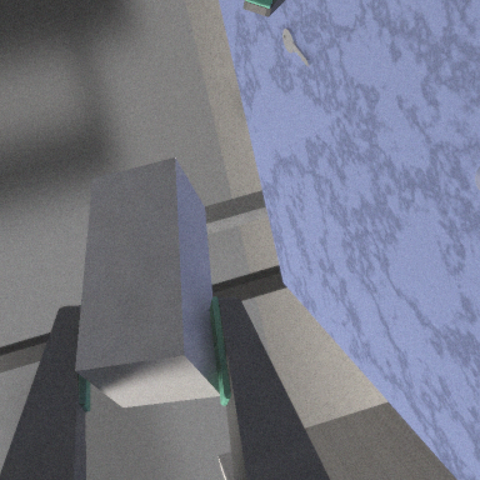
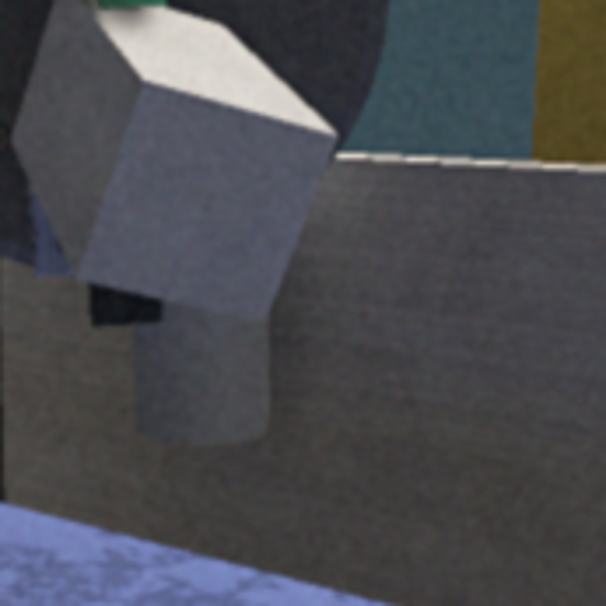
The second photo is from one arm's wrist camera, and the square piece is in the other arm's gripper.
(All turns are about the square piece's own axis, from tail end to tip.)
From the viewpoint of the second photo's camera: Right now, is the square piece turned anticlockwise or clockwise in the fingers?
clockwise
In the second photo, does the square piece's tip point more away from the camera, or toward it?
toward
